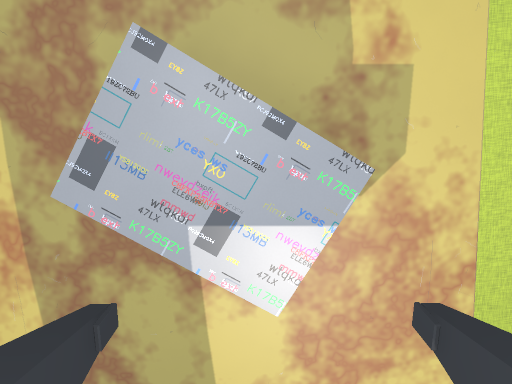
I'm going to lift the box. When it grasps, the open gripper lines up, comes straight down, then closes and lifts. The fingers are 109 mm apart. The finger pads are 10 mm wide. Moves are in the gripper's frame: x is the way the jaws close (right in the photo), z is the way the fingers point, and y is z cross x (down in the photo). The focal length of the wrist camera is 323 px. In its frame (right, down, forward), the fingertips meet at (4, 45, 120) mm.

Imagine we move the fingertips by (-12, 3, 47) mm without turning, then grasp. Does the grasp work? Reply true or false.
false

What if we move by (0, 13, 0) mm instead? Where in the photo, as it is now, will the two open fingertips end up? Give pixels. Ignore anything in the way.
(121, 345) and (409, 344)

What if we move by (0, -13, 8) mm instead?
(124, 271) and (405, 271)

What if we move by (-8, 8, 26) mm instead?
(126, 297) and (366, 296)

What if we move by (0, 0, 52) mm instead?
(158, 258) and (365, 258)
